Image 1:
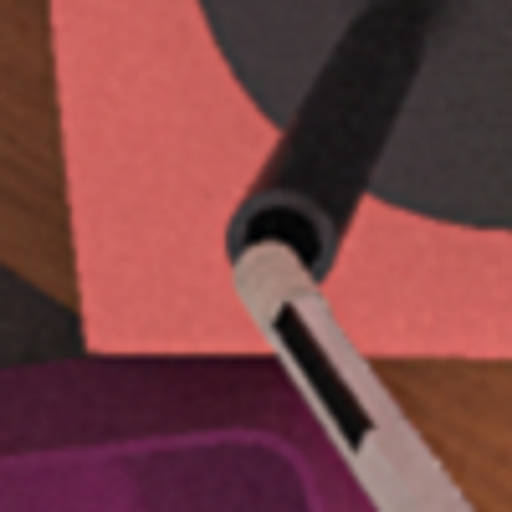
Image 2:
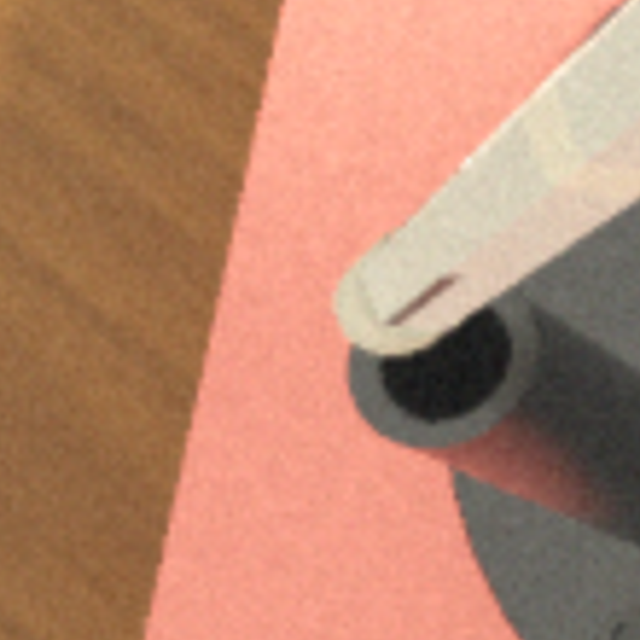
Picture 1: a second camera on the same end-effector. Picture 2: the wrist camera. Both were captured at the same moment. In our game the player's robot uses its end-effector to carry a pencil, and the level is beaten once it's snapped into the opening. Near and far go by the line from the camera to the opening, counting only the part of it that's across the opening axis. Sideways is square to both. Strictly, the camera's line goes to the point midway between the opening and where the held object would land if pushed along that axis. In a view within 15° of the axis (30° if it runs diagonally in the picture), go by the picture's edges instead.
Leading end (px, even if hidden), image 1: (263, 270)
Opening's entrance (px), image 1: (280, 244)
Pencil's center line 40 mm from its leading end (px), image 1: (390, 459)
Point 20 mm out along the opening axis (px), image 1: (243, 319)
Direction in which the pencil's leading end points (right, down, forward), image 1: [-0.46, -0.49, 0.74]
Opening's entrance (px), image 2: (442, 357)
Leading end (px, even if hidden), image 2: (393, 302)
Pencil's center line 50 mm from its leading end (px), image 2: (522, 195)
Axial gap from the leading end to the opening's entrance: 1.1 cm
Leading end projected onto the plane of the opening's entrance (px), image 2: (452, 335)
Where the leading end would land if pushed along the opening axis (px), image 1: (283, 231)
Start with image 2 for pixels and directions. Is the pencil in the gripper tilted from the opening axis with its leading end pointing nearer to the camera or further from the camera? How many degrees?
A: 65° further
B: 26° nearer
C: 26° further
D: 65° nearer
C
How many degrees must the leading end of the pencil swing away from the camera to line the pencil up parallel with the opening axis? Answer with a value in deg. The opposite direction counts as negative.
-26
